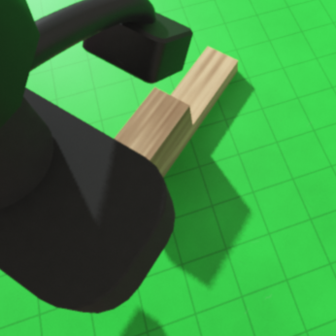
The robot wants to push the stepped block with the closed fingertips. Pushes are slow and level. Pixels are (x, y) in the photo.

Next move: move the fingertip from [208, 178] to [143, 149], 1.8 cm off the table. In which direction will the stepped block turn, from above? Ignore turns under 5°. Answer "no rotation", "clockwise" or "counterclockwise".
clockwise
